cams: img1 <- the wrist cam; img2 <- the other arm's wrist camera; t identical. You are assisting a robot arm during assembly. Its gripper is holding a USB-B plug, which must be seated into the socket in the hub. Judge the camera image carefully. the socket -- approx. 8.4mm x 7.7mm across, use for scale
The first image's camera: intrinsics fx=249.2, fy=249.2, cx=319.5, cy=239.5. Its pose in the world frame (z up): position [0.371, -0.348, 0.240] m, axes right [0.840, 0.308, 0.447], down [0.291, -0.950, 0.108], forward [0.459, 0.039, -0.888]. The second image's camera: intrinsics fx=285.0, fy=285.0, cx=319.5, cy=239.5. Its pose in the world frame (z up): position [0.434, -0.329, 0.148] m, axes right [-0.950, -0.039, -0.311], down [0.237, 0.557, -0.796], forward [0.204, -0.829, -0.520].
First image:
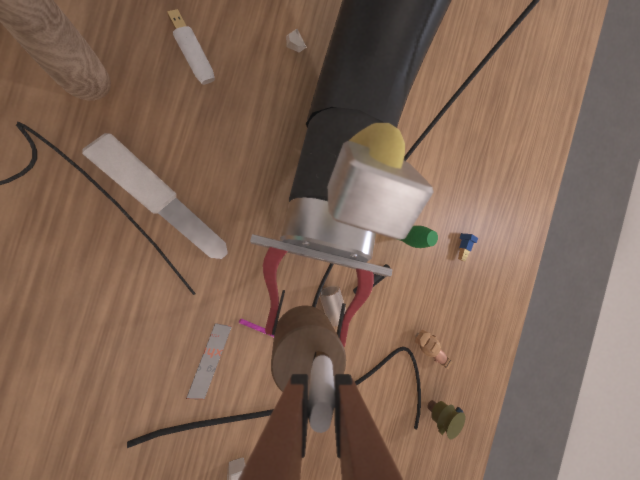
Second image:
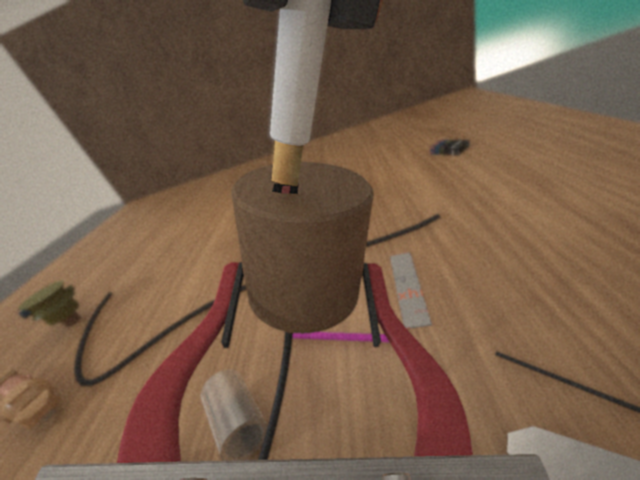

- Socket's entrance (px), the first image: [319, 360]
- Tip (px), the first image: [321, 358]
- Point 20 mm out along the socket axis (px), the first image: [325, 379]
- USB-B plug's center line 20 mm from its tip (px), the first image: [321, 377]
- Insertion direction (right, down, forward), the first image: [-0.14, 0.00, 0.99]
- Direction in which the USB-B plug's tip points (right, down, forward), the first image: [0.01, 0.03, 1.00]
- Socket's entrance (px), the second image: [285, 187]
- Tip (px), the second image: [284, 179]
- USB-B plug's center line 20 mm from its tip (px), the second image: [293, 104]
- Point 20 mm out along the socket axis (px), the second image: [282, 117]
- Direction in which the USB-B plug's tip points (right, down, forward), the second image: [-0.18, 0.82, 0.54]
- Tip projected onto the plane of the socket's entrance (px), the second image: [285, 191]
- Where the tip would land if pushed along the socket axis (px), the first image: [320, 355]
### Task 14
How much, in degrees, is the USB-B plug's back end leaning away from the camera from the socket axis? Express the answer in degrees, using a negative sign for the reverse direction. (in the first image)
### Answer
-4
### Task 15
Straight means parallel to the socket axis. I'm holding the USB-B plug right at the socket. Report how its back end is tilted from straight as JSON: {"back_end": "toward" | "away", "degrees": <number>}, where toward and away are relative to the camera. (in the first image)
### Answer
{"back_end": "toward", "degrees": 4}
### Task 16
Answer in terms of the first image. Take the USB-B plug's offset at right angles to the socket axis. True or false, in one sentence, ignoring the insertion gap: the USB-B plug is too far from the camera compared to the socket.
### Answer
False, it is not too far from the camera.
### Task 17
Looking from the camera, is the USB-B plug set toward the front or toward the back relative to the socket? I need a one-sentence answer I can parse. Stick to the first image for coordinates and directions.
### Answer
It is set toward the front.
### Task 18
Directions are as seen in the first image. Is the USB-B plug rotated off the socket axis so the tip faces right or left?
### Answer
Right
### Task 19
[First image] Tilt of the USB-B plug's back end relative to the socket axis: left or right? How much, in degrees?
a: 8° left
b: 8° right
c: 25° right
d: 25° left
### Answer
a
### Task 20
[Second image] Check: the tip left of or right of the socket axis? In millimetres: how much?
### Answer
0 mm
